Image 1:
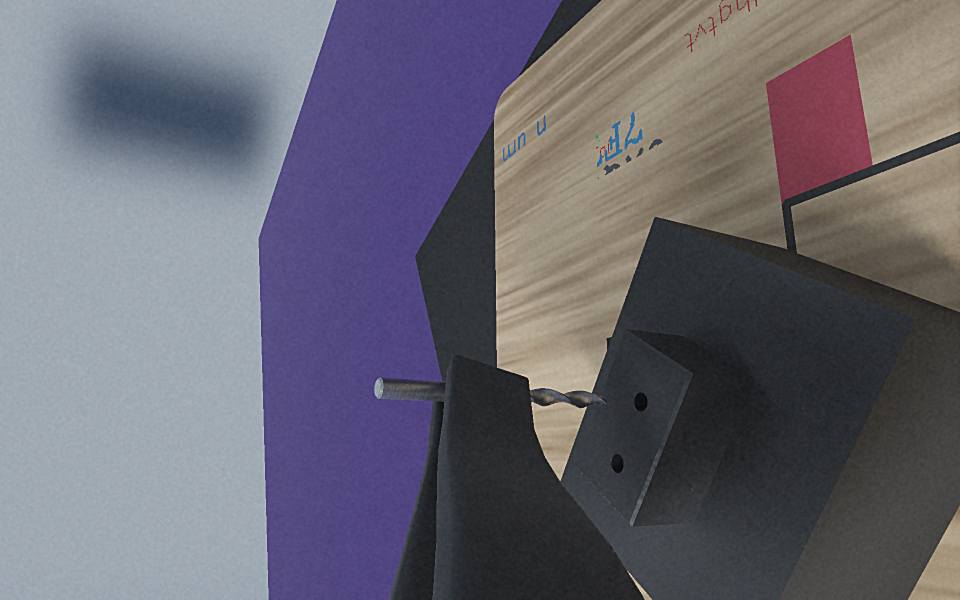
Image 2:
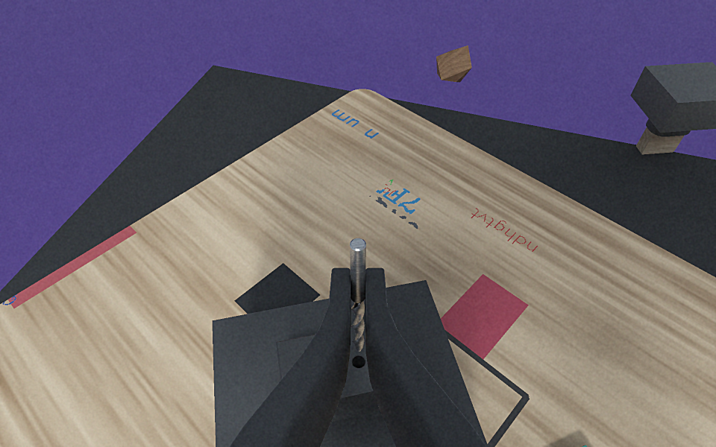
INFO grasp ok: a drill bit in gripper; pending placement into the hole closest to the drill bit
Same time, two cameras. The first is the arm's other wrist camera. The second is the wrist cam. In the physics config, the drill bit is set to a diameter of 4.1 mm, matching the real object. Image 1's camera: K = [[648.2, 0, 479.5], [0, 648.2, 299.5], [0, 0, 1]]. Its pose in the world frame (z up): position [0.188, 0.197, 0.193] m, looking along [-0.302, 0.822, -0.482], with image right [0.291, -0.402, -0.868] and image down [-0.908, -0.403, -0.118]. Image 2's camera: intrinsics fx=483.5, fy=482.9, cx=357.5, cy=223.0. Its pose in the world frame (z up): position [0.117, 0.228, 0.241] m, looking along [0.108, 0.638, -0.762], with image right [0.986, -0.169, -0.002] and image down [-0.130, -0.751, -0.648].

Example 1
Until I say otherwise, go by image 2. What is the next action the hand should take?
It's lined up and straight, so guide it straight in.
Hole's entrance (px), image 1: [640, 402]
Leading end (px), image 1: [601, 400]
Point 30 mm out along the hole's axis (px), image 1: [538, 396]
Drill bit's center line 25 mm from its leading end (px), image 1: [511, 395]
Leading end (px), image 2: [357, 346]
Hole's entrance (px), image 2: [358, 361]
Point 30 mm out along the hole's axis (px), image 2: [358, 319]
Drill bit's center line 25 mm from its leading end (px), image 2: [357, 307]
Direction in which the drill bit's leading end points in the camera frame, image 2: [0.00, 0.65, 0.76]
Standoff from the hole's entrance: 11.8 mm
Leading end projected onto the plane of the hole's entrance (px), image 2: [358, 361]
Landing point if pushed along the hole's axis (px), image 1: [639, 402]
